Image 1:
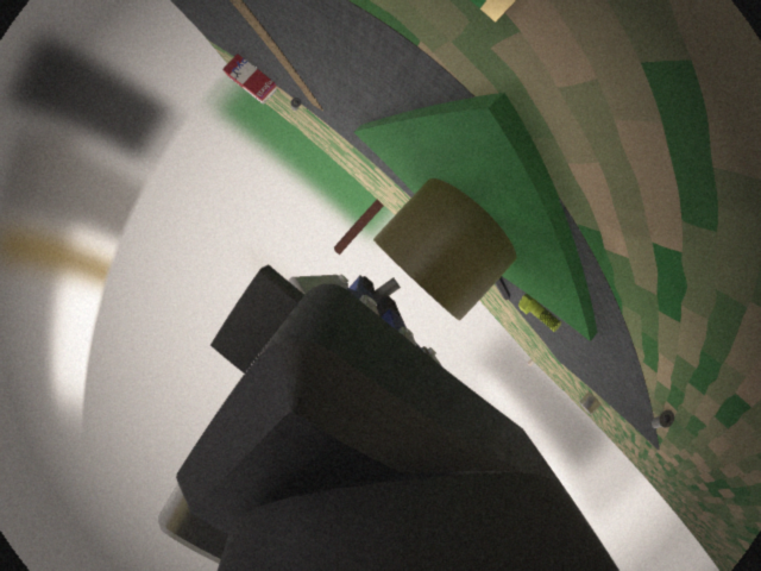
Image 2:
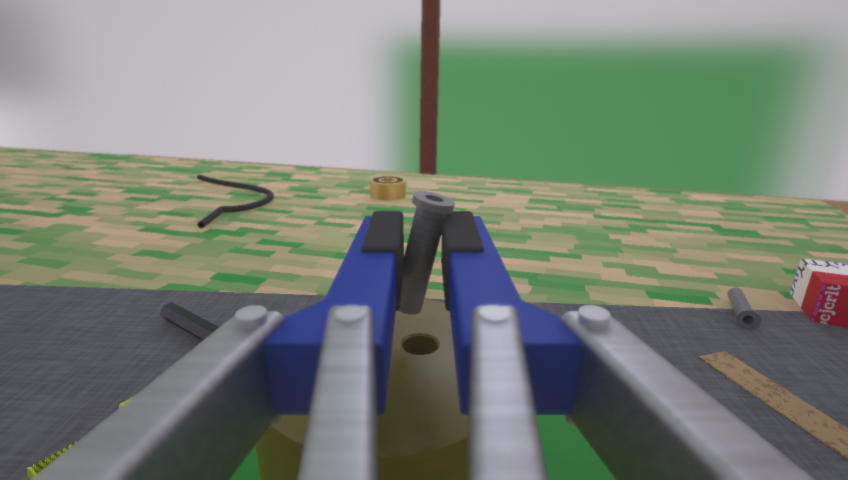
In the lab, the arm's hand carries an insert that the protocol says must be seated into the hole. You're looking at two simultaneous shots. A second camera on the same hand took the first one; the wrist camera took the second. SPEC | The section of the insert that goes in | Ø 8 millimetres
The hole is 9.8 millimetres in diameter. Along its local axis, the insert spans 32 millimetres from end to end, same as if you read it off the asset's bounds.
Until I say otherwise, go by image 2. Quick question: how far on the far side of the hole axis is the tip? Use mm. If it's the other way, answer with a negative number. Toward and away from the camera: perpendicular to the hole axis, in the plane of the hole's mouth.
3.4
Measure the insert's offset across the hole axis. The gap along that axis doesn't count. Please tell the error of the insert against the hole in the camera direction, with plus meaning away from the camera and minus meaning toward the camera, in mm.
+3.4 mm
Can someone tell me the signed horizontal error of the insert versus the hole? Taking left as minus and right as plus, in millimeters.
-3.7 mm
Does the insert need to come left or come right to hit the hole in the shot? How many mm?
Right, 3.7 mm
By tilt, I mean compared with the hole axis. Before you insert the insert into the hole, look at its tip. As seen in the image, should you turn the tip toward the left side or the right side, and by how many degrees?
The right side, 12 degrees
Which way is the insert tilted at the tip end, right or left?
Left
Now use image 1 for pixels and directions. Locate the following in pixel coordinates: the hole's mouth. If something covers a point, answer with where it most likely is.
[404, 267]
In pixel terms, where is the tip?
[397, 282]
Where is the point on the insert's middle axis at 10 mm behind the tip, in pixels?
[383, 291]
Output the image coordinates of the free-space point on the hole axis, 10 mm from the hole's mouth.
[392, 280]
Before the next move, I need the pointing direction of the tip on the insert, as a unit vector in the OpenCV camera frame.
[0.81, -0.58, -0.08]
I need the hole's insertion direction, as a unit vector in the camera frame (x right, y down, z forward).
[0.67, -0.73, -0.14]
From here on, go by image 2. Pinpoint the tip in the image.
[407, 306]
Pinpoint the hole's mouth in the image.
[420, 343]
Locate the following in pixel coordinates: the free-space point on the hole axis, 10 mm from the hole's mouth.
[420, 311]
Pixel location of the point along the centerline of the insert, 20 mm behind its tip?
[423, 240]
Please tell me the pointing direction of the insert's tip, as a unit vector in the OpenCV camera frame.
[-0.23, 0.91, 0.34]
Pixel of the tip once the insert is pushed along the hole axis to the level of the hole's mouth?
[407, 336]
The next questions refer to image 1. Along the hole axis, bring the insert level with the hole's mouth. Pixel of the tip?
[407, 270]
